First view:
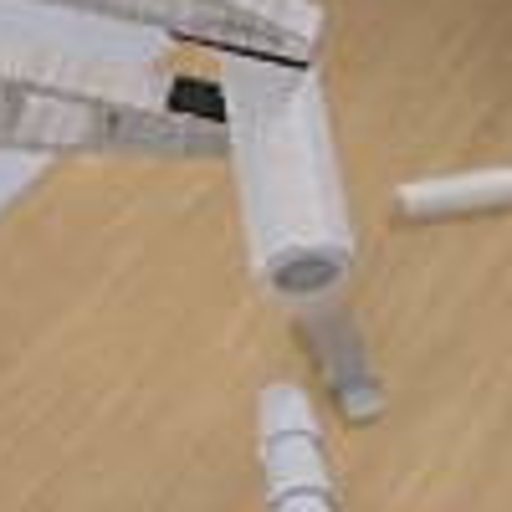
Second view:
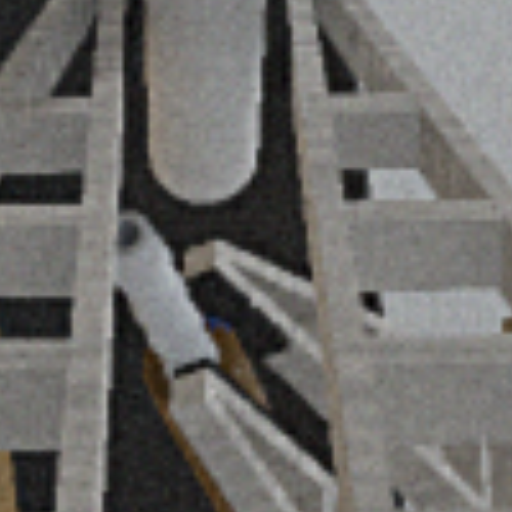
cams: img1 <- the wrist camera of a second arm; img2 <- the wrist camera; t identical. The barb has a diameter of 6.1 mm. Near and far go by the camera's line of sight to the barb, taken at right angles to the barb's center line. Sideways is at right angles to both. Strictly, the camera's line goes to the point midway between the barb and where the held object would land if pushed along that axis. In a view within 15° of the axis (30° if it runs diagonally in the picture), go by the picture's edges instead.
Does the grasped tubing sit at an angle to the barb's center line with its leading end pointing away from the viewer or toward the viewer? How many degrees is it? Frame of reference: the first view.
13° away
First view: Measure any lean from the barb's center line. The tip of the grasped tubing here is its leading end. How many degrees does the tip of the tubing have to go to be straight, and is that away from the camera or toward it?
13°, toward the camera
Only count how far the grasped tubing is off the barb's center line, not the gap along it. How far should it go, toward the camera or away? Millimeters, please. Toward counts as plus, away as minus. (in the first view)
-9 mm
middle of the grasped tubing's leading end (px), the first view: (306, 275)
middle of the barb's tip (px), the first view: (281, 399)
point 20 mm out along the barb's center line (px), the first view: (256, 265)
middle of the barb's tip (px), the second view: (125, 234)
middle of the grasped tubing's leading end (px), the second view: (203, 153)
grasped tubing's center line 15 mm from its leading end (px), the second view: (204, 67)
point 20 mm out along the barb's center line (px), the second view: (69, 126)
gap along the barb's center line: 7 mm
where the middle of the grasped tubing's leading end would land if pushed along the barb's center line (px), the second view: (219, 192)
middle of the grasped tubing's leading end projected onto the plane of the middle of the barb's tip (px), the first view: (318, 327)
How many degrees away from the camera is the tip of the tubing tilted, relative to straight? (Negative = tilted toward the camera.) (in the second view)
7°
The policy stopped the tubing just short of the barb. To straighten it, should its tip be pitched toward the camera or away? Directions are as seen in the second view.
Its tip should be pitched toward the camera.
